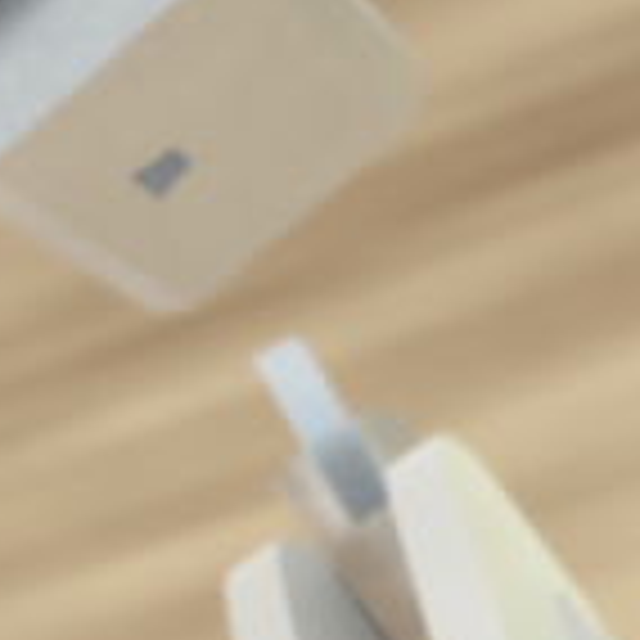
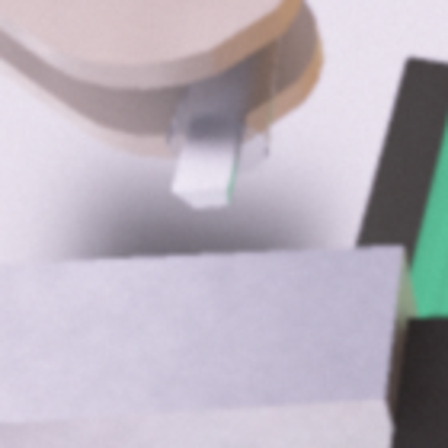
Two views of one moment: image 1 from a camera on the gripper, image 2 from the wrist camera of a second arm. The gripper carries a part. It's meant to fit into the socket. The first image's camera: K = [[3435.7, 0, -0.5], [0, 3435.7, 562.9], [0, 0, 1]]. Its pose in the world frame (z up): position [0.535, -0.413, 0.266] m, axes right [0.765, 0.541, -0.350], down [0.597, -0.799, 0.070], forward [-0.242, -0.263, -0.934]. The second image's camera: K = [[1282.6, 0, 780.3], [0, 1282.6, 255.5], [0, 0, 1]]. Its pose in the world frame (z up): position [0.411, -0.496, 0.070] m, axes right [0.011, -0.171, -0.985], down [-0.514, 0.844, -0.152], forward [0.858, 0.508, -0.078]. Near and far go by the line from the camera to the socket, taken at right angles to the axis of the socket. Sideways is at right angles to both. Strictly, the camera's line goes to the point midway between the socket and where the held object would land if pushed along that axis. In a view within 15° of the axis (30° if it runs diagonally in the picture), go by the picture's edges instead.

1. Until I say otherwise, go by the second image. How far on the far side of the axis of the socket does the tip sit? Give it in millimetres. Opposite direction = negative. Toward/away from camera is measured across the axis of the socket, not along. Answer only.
-1.7
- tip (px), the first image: (281, 355)
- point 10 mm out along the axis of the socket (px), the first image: (284, 325)
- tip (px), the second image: (205, 197)
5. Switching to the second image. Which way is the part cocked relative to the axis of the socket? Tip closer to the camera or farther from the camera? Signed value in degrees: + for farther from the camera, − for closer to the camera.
7
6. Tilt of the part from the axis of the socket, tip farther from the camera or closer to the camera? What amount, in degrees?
7° farther
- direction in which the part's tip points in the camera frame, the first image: [-0.47, -0.84, 0.29]
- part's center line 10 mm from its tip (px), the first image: (386, 530)
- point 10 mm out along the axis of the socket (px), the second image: (189, 213)
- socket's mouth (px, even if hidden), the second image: (162, 305)
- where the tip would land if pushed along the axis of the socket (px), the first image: (155, 194)
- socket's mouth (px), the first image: (163, 172)
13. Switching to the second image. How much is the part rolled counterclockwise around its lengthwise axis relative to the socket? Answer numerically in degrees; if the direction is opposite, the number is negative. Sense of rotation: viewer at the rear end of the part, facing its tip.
-6
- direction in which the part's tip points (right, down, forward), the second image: [0.09, 0.79, -0.61]
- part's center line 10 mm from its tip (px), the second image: (227, 107)
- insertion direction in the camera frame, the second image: [0.12, 0.71, -0.70]
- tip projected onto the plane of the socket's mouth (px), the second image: (178, 294)
